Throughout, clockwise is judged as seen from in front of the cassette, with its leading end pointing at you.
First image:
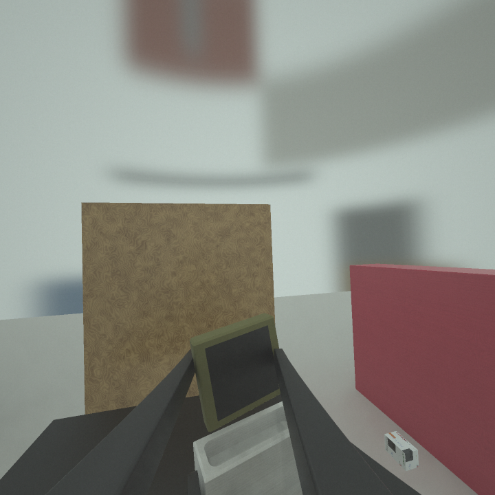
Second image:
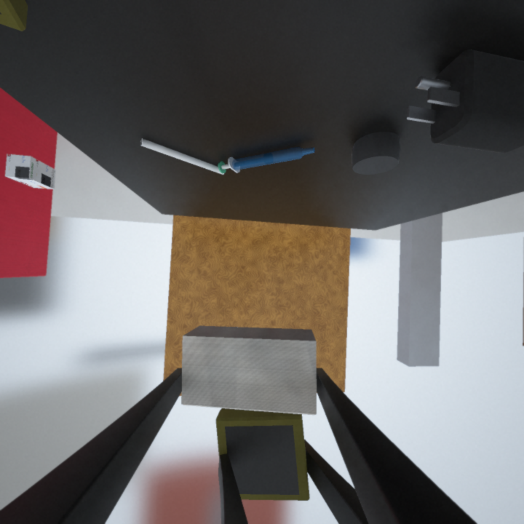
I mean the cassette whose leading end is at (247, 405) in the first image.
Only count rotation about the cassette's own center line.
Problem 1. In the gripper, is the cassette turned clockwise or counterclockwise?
Clockwise
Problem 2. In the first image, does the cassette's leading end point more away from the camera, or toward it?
Away
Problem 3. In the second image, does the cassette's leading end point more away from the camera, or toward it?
Toward
